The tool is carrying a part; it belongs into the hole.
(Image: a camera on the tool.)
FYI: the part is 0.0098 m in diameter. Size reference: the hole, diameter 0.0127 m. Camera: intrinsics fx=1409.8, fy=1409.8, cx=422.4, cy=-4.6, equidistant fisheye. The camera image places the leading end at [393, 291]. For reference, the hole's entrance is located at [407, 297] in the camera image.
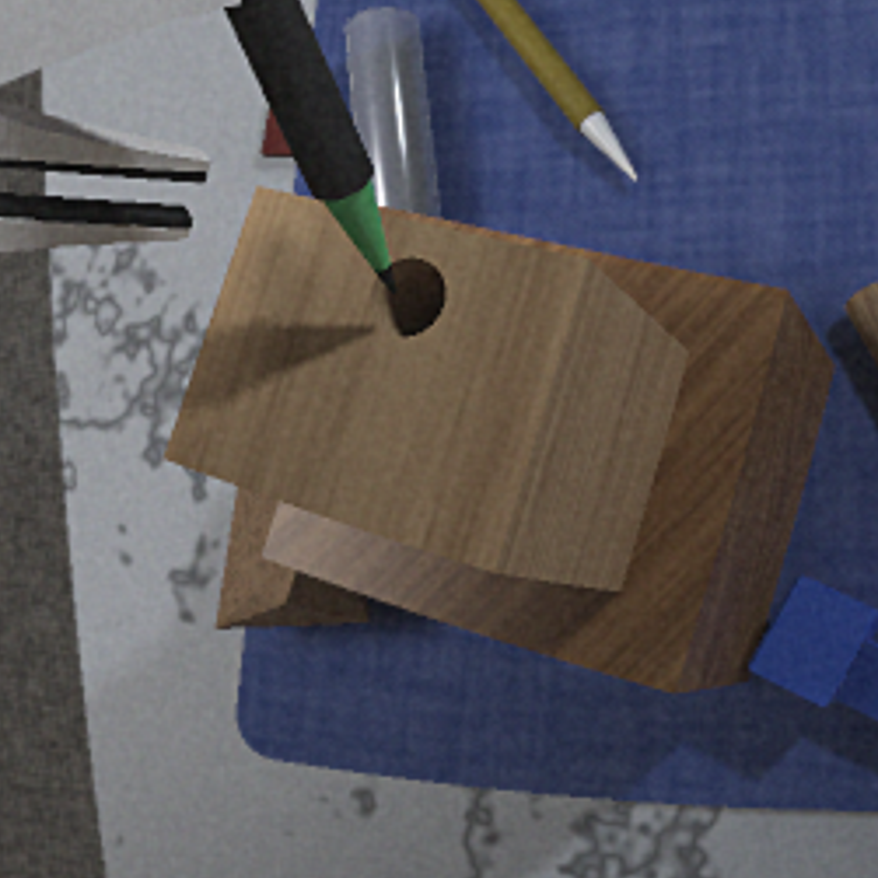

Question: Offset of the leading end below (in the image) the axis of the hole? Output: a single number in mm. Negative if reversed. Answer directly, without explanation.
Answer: +0.4
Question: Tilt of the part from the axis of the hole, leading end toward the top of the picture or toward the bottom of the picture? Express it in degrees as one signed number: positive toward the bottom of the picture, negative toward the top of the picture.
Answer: +33.2
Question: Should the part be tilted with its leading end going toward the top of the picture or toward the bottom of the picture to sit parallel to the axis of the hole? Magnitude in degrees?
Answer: Up, 33.2°
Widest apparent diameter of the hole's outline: 82 px
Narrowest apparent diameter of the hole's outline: 72 px
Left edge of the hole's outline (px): [370, 300]
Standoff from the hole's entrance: 5.2 mm
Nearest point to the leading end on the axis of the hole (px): [394, 288]
